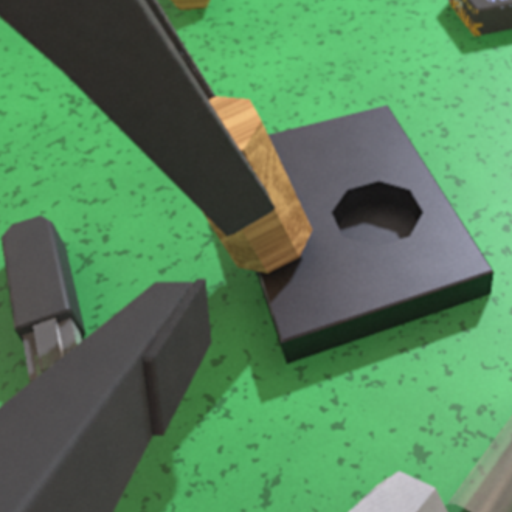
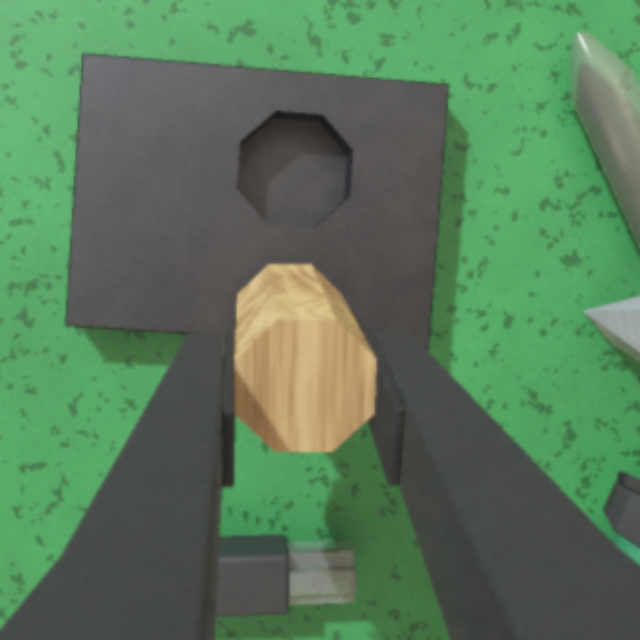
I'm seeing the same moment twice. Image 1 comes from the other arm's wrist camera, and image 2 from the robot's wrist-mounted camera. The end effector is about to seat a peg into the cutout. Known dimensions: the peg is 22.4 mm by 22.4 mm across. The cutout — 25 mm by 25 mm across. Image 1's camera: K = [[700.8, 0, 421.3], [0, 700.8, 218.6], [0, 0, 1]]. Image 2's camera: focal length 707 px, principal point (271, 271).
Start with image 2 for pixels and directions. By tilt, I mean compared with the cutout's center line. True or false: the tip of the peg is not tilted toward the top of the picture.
False
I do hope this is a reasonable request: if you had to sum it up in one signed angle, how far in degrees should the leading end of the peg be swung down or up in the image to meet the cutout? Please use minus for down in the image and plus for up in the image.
-11°
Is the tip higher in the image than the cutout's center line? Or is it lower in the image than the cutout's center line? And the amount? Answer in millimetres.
31.8 mm lower
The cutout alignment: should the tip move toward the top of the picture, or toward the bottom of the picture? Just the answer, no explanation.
up
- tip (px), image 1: (270, 237)
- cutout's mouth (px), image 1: (377, 212)
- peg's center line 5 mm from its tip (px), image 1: (264, 226)
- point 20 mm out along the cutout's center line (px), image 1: (374, 161)
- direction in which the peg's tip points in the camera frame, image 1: [0.17, 0.63, 0.76]
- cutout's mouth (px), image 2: (295, 169)
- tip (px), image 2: (289, 315)
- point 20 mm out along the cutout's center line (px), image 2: (304, 157)
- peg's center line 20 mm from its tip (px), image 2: (295, 345)
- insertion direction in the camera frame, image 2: [-0.05, -0.03, 1.00]
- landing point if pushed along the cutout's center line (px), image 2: (288, 314)
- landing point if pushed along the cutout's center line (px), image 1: (271, 245)
